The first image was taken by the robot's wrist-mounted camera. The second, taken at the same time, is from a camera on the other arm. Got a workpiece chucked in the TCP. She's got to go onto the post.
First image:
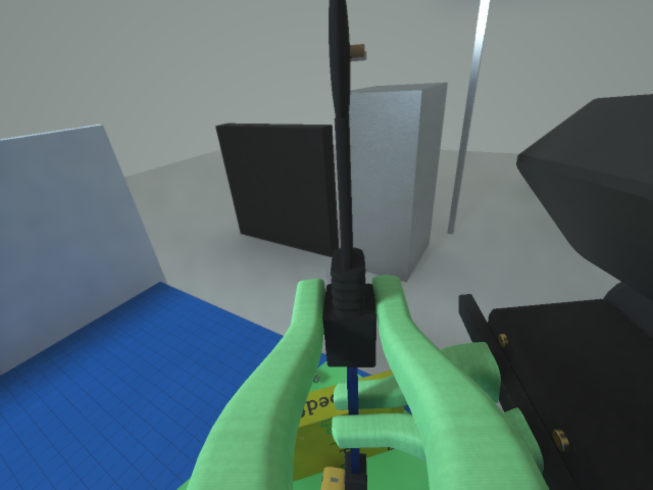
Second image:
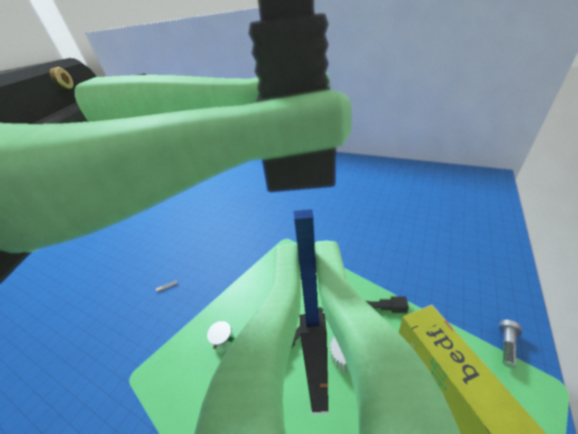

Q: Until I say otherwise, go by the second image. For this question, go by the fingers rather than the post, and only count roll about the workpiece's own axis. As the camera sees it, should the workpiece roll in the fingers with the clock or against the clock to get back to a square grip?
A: against the clock
